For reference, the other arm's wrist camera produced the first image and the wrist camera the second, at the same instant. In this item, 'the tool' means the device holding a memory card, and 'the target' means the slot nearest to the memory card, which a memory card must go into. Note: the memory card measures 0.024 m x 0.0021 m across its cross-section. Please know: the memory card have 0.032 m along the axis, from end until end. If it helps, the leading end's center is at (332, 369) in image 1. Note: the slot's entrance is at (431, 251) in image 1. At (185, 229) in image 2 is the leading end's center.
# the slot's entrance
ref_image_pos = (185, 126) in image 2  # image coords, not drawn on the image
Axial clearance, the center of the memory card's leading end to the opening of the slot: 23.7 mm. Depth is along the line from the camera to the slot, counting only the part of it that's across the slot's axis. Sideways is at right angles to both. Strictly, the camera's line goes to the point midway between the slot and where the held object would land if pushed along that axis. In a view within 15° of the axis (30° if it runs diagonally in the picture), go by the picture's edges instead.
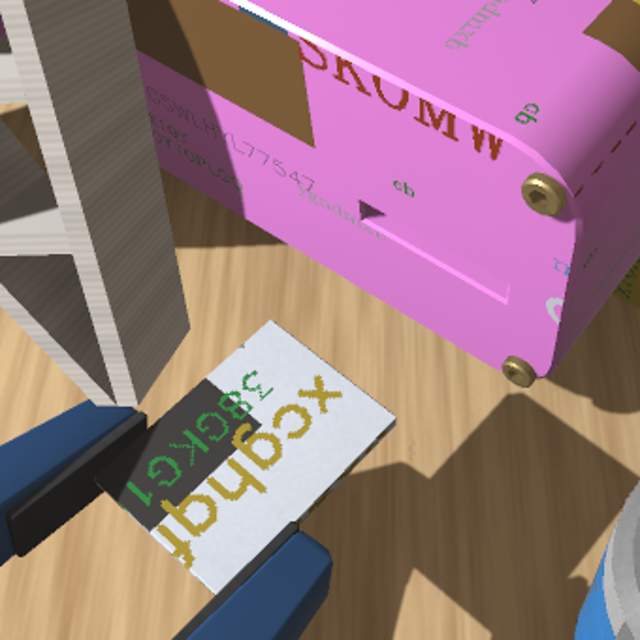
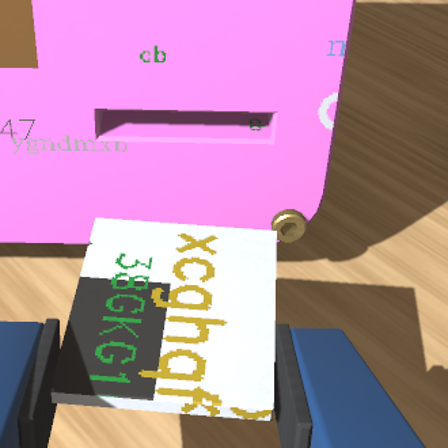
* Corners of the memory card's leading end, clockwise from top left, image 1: (271, 318), (397, 416), (397, 423), (273, 326)
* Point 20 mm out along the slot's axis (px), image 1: (348, 344)
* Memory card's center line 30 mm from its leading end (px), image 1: (168, 527)
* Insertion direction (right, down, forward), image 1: [0.58, -0.67, 0.46]
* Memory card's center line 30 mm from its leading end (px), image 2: (162, 393)
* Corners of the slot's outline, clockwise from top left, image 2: (97, 112), (273, 115), (271, 141), (99, 137)
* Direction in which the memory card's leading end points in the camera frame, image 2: [0.09, -0.70, 0.71]
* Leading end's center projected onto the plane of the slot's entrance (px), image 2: (185, 137)
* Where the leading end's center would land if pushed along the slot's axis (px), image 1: (432, 258)

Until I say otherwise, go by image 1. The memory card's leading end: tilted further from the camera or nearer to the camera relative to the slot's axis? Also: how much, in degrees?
Nearer, 2°

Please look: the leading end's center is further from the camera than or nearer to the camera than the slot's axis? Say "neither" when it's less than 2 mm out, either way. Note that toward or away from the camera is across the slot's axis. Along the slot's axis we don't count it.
neither

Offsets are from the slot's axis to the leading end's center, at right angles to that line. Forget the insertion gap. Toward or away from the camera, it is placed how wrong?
Too far away from the camera

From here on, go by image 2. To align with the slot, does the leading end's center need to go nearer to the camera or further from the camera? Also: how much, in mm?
Nearer, 1.8 mm

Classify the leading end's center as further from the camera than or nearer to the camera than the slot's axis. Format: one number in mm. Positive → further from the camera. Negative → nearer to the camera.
1.8

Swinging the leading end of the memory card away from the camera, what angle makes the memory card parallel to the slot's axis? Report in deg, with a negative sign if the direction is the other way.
0
